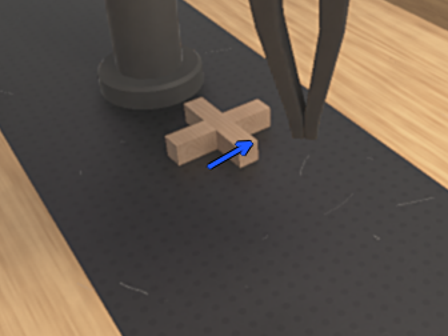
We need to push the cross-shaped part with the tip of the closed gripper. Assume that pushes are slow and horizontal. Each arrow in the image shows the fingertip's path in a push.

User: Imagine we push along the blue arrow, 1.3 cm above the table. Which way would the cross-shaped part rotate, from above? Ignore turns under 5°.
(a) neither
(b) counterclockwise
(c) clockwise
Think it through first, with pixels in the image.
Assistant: The push goes from (209, 166) to (249, 143).
In the image, it goes mostly right.
The center of mass is at (220, 130). Projected to the push's height, it's at (219, 126).
The push's line passes below the center of mass.
Pushing right, below the center of mass, turns it counterclockwise.
Answer: b
